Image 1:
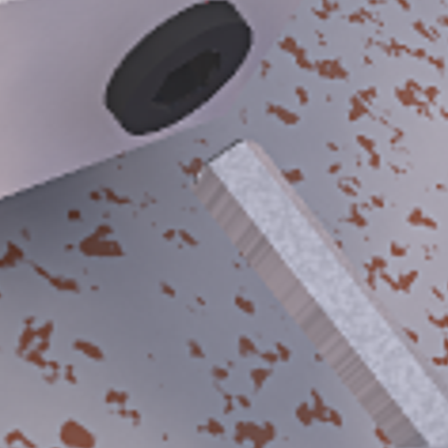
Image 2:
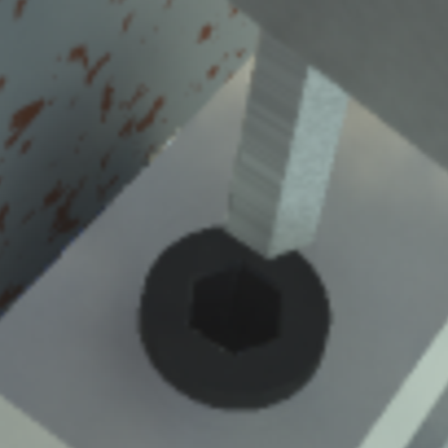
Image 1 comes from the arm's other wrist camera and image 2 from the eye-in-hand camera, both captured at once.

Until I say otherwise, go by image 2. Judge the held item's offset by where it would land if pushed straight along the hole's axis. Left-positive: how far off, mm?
-1.1 mm
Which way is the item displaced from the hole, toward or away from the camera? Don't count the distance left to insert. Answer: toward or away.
away
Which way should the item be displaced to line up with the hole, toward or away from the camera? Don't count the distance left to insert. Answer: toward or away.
toward
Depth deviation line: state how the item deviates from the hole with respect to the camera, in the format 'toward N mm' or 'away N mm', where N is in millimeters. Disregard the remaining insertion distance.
away 2.6 mm
